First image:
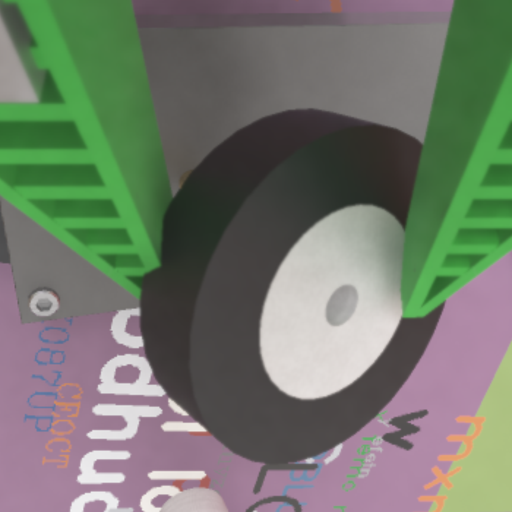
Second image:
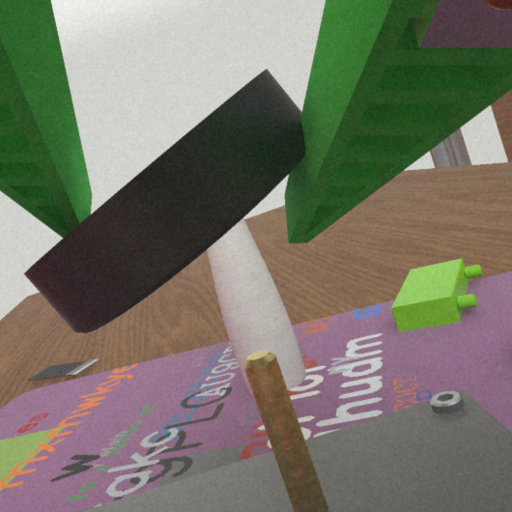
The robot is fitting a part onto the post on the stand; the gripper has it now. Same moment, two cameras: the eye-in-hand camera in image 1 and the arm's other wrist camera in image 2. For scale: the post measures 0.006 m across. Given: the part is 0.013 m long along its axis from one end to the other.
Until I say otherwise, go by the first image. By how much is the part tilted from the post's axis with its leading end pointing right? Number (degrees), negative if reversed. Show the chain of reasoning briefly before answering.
Leading end at [284, 274]
10 mm back along its center line: [328, 298]
If it were straight, that would be at [306, 306]
The difference has a component of 23.5 px right
At about 6.62 px/mm, that's 23.5 / 6.62 = 3.5 mm
Its rear end leans asin(3.5 / 10) = 20° that way, so its leading end points left
Final answer: -20
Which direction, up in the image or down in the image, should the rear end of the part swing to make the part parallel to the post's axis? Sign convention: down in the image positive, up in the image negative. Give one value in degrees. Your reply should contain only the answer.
2
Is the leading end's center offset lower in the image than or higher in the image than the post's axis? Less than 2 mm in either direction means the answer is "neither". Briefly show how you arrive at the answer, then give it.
Leading end at [284, 274], post at [226, 238]
Gap along the axis ≈ 24.5 mm
Pushed straight on, it lands at [241, 214]
Its miss has a component of 21.9 px up in the image
Scale that way ≈ 4.97 px/mm
Offset = 21.9 / 4.97 = 4.4 mm
Final answer: higher
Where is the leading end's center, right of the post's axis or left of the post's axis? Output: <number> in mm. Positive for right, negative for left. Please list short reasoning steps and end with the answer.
Leading end at [284, 274], post at [226, 238]
Gap along the axis ≈ 24.5 mm
Pushed straight on, it lands at [241, 214]
Its miss has a component of 15.7 px right
Scale that way ≈ 5.32 px/mm
Offset = 15.7 / 5.32 = 3.0 mm
Final answer: 3.0
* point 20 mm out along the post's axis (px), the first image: [258, 289]
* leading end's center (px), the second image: [196, 231]
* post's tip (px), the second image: [257, 355]
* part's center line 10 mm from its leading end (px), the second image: [157, 185]
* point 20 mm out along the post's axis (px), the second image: [220, 247]
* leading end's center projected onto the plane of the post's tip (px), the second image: [243, 368]
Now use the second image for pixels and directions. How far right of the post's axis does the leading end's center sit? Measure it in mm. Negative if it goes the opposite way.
-3.0
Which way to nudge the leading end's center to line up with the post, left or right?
right
